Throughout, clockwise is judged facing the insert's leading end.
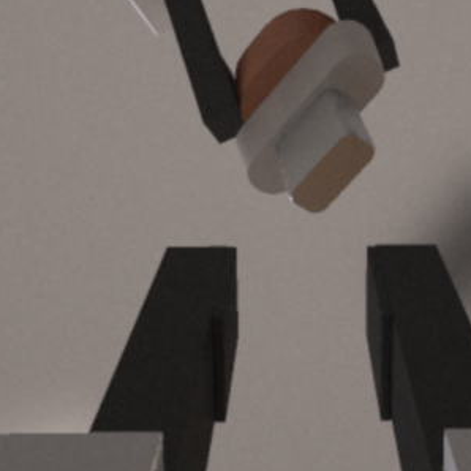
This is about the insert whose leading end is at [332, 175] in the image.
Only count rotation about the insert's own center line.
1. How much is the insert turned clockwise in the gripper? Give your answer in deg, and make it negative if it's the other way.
-29

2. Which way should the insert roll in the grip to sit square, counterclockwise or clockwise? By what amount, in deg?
clockwise, 29°
